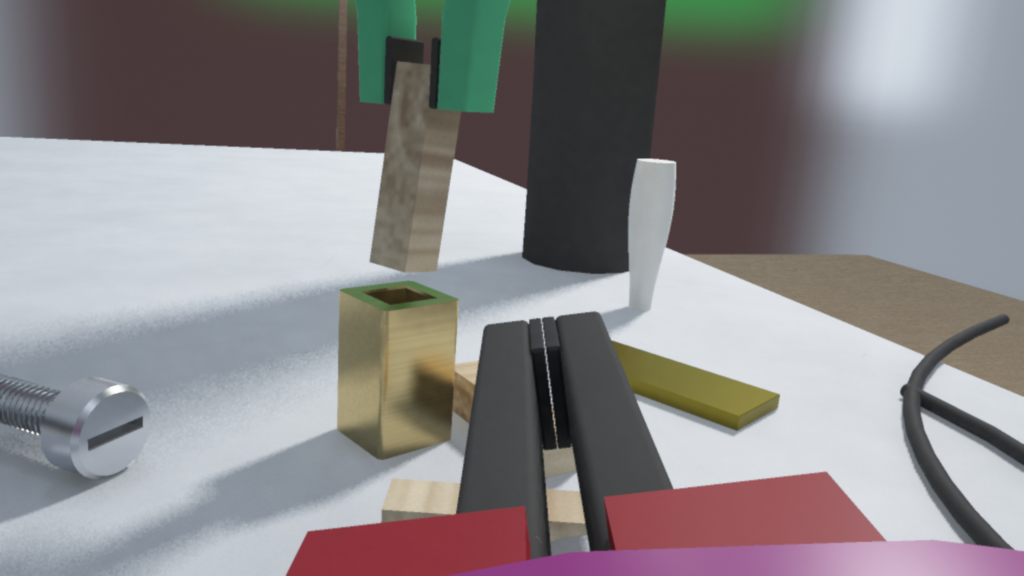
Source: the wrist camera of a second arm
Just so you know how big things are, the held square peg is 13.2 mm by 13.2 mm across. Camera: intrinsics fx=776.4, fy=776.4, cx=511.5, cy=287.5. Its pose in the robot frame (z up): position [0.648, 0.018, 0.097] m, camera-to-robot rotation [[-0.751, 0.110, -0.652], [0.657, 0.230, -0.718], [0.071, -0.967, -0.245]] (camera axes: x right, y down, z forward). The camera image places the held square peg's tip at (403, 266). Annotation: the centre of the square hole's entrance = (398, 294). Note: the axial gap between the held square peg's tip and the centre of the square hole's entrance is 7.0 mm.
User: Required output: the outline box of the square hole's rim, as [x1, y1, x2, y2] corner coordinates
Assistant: [362, 286, 435, 304]
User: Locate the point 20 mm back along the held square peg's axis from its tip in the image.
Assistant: (413, 194)
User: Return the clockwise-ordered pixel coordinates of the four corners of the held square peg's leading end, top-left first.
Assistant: (369, 262), (401, 261), (436, 271), (405, 272)
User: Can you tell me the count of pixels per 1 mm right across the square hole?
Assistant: 3.7
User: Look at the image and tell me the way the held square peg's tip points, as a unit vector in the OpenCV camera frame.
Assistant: [-0.17, 0.97, 0.16]
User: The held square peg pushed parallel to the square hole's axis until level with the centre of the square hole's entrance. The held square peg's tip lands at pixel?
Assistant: (402, 291)
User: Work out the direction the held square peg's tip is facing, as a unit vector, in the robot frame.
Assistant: [0.12, 0.00, -0.99]
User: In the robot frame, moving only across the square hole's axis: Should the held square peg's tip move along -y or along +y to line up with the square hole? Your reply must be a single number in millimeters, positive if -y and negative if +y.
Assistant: -2.5
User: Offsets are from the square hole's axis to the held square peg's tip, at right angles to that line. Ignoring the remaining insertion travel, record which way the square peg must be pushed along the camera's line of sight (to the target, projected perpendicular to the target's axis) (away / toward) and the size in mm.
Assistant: Toward, 3.6 mm
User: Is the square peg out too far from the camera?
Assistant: Yes
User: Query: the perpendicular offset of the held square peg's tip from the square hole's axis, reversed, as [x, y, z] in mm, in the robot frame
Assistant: [2.8, 2.5, 0.0]
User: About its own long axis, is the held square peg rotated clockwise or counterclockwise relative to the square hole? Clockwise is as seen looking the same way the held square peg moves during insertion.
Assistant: counterclockwise
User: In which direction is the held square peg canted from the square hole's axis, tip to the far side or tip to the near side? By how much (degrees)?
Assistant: 4° to the near side
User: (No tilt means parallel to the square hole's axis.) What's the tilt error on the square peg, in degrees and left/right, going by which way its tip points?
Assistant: 6° left
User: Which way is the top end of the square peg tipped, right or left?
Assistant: It's tipped right.
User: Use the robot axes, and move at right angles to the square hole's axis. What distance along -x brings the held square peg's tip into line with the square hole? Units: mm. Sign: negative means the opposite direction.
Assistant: -2.8
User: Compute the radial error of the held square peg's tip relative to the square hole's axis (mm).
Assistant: 3.7
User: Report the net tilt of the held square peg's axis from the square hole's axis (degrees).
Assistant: 7
